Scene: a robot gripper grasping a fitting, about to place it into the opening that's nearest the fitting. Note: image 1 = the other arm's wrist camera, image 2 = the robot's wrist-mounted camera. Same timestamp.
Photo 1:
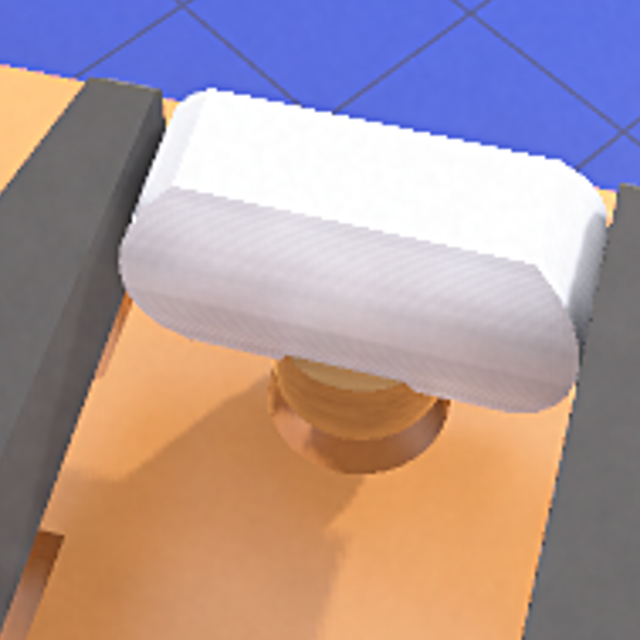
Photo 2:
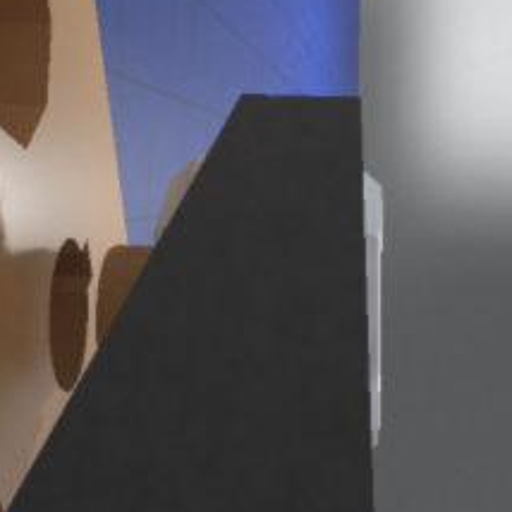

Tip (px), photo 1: [359, 367]
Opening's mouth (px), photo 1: [358, 393]
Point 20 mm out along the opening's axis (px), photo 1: [361, 296]
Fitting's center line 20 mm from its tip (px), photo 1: [363, 266]
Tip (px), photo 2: [111, 315]
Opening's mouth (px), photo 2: [69, 315]
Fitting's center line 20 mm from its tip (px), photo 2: [262, 317]
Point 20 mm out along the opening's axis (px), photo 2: [222, 317]
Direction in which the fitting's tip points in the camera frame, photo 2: [-1.00, -0.02, -0.07]
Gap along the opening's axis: 5.4 mm
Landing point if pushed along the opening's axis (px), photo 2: [69, 314]
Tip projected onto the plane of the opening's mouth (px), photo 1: [359, 392]
